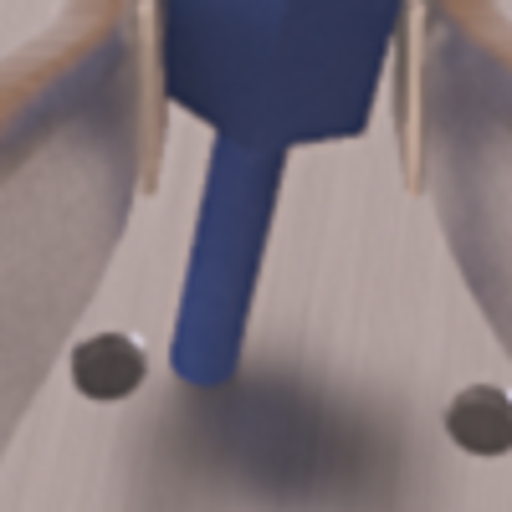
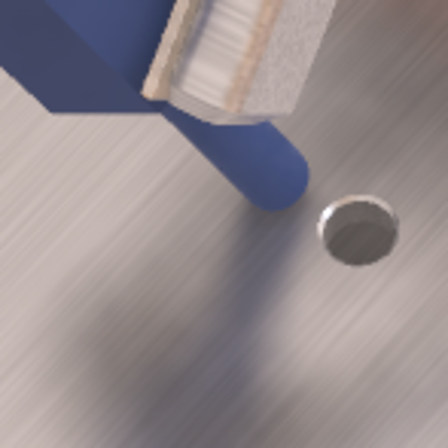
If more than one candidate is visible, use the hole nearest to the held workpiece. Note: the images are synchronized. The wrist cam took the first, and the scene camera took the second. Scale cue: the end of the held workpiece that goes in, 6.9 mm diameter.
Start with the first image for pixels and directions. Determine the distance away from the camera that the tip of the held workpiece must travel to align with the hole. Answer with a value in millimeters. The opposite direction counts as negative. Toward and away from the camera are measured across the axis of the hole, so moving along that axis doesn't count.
1.9
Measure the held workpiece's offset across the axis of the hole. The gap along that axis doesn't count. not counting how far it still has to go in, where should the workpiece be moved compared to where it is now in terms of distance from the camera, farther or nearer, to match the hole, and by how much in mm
farther, 1.9 mm
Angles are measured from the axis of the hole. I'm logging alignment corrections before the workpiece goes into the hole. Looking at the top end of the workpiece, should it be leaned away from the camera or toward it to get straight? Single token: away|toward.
toward
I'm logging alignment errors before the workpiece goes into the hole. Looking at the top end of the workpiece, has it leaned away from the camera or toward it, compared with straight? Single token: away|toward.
away
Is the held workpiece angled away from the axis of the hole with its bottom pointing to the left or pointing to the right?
Left
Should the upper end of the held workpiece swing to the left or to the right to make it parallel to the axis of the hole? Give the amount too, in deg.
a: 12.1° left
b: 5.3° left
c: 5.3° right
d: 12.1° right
a
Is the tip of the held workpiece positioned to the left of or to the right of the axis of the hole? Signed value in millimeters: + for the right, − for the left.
9.2
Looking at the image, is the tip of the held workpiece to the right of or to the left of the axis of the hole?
Right
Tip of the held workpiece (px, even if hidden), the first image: (201, 363)
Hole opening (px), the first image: (108, 363)
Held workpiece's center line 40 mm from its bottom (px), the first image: (270, 59)
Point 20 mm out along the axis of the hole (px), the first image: (91, 266)
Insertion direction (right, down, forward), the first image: [0.00, 0.63, 0.78]
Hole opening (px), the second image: (359, 230)
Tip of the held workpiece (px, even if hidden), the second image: (279, 181)
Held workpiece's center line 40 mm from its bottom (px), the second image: (112, 12)
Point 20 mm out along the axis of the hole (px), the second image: (342, 122)
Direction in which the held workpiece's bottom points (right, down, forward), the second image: [0.26, 0.21, 0.94]
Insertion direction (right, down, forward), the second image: [-0.01, 0.36, 0.93]
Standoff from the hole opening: 0.9 mm
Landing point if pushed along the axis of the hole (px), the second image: (280, 186)
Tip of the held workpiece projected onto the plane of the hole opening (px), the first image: (202, 368)
